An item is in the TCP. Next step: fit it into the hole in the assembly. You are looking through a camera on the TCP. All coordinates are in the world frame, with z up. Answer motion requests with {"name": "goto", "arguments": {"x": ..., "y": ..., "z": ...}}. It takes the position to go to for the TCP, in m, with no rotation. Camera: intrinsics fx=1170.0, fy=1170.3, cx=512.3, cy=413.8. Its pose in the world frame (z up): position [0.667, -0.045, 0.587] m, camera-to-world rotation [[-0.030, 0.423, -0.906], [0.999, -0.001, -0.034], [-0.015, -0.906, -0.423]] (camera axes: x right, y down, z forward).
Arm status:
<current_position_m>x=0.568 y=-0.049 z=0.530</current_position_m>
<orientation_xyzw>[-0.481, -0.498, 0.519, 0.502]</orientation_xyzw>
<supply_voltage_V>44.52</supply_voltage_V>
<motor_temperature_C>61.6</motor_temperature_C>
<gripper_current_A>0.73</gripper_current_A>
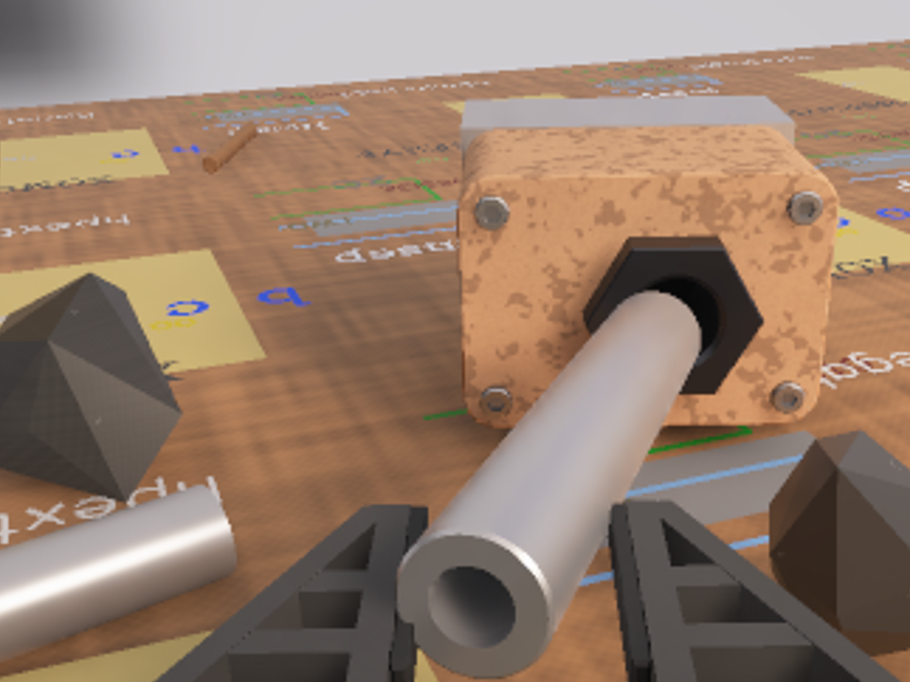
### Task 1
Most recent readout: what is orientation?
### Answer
[-0.481, -0.498, 0.519, 0.502]
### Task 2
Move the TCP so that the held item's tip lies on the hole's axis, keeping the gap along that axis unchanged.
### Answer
{"name": "goto", "arguments": {"x": 0.568, "y": -0.044, "z": 0.527}}
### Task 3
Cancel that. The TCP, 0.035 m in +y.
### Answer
{"name": "goto", "arguments": {"x": 0.568, "y": -0.014, "z": 0.530}}
